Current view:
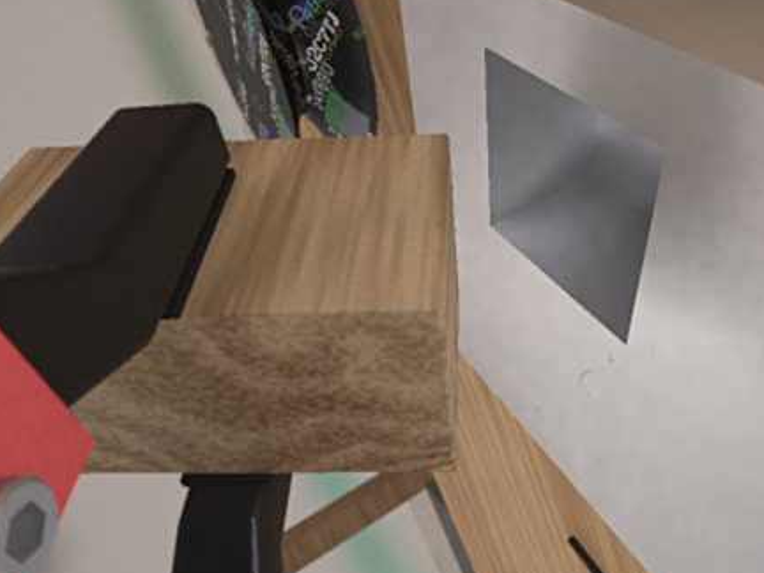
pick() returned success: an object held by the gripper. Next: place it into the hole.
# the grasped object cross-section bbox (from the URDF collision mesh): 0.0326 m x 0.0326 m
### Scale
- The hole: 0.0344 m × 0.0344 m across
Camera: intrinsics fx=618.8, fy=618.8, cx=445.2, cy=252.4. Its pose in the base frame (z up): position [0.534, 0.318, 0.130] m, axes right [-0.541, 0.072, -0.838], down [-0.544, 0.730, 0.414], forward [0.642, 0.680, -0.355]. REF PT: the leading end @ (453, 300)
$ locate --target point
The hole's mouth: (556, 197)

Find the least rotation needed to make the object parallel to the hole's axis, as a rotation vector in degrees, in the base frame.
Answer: [-1, -34, 0]

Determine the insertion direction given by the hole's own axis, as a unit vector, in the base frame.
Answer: [0.00, 0.00, -1.00]

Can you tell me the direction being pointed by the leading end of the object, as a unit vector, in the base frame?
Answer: [-0.56, 0.02, -0.83]

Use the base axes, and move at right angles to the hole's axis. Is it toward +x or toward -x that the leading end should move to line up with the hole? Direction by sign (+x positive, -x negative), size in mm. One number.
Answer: 4.0

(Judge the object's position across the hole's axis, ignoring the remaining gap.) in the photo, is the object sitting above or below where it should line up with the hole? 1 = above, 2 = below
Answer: 2

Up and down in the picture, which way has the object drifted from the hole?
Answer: Down

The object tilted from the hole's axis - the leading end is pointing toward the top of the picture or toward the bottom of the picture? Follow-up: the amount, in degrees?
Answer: down, 26°

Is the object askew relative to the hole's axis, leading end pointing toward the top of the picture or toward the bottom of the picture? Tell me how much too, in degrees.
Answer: down, 26°

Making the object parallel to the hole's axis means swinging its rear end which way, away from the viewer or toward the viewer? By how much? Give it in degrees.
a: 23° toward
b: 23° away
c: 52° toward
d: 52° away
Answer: a

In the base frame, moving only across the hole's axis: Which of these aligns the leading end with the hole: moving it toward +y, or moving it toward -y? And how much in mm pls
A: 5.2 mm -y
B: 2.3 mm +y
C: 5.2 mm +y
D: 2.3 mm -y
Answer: A

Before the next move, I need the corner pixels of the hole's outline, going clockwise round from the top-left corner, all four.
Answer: (484, 46), (665, 149), (626, 345), (490, 225)

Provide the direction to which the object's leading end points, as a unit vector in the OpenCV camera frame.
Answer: [1.00, -0.02, -0.06]

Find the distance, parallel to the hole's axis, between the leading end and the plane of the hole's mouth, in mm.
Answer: 21.1 mm

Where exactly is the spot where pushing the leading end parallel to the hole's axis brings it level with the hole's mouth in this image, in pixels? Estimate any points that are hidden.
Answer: (571, 237)

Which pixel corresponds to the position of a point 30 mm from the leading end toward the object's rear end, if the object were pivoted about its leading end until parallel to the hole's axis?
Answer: (243, 411)
